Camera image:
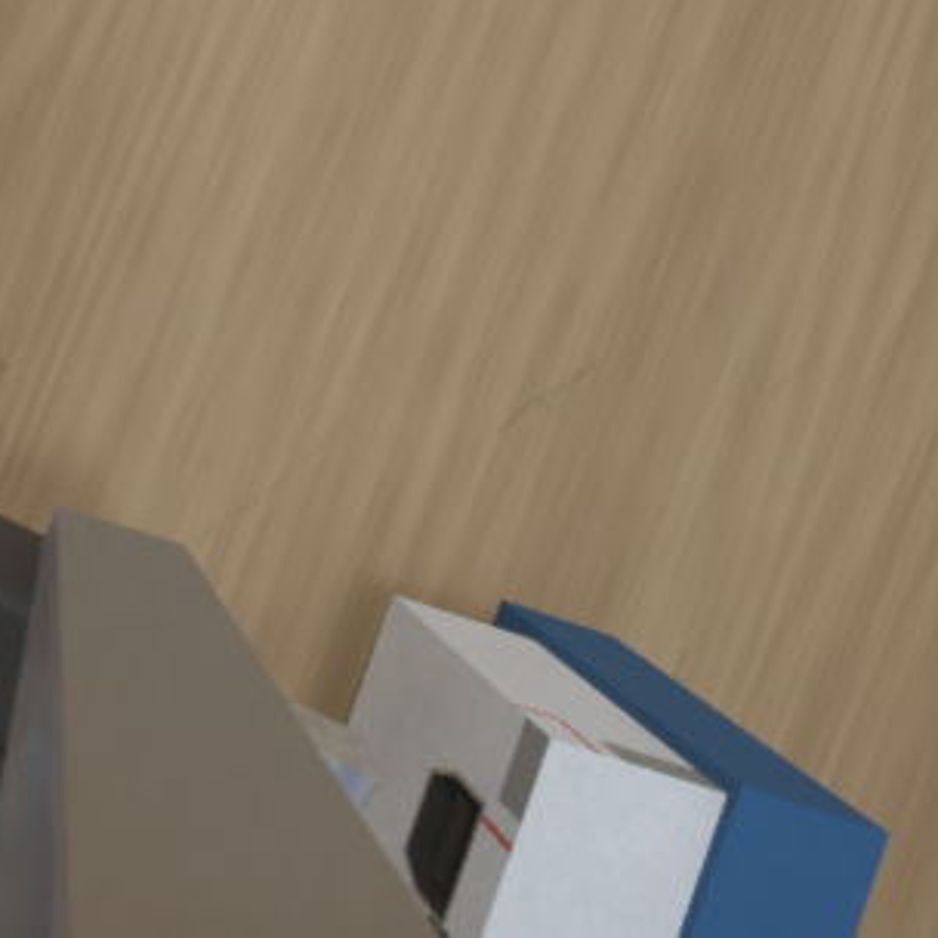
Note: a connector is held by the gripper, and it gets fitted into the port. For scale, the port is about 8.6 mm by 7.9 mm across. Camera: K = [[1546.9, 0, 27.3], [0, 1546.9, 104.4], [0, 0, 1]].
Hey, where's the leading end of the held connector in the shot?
(346, 794)
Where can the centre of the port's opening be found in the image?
(440, 836)
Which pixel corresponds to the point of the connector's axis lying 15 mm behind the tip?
(159, 703)
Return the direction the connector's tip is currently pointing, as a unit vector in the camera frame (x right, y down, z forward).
[0.90, 0.44, 0.02]
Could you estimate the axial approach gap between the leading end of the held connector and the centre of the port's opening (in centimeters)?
0.82
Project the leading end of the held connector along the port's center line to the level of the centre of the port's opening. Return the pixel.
(448, 825)
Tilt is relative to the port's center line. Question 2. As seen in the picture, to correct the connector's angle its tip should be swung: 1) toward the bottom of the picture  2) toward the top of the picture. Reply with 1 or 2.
2
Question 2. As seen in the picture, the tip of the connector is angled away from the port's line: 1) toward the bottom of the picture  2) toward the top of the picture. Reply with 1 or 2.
1
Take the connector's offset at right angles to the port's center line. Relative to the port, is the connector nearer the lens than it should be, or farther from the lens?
Nearer
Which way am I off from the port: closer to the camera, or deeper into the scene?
Closer to the camera.
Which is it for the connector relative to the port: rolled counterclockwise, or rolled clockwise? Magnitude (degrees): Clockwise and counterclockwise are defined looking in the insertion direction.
14° clockwise
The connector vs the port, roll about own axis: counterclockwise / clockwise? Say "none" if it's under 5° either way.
Clockwise
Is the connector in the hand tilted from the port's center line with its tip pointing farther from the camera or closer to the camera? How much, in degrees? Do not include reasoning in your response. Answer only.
4° closer
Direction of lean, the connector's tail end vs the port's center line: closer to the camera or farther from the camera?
Farther
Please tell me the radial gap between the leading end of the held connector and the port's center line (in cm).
0.13
